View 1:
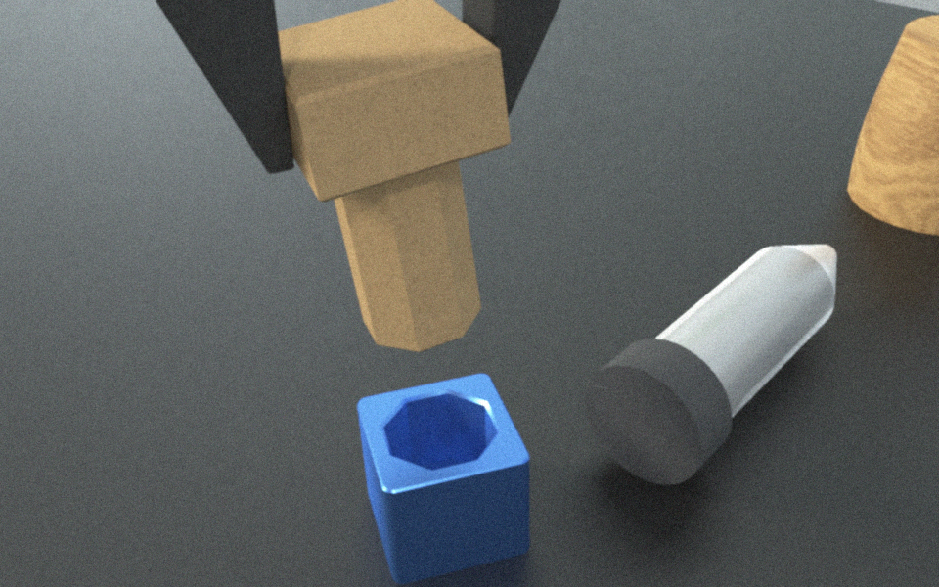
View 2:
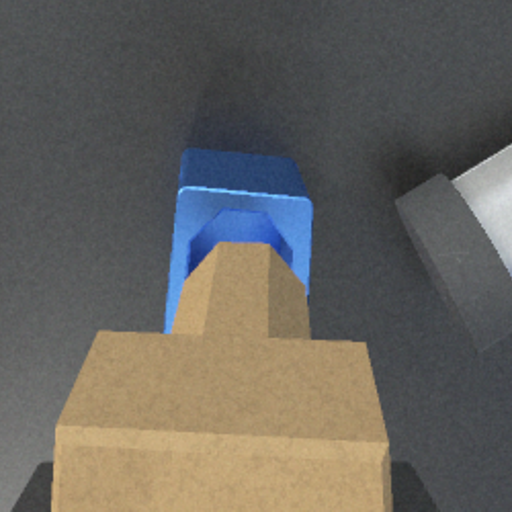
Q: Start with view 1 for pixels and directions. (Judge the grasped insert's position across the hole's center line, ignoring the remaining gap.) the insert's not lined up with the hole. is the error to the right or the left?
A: to the left
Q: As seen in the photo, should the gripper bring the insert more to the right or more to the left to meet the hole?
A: It should bring it more to the right.
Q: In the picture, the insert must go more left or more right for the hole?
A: More right
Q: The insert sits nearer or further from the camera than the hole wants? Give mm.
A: Further, 4.9 mm.
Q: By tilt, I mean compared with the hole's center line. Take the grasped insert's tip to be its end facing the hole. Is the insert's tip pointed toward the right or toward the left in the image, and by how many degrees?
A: Toward the right, 6°
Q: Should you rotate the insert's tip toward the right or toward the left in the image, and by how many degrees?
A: Toward the left, 6°
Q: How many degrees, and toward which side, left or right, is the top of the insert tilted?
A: 6 degrees, left
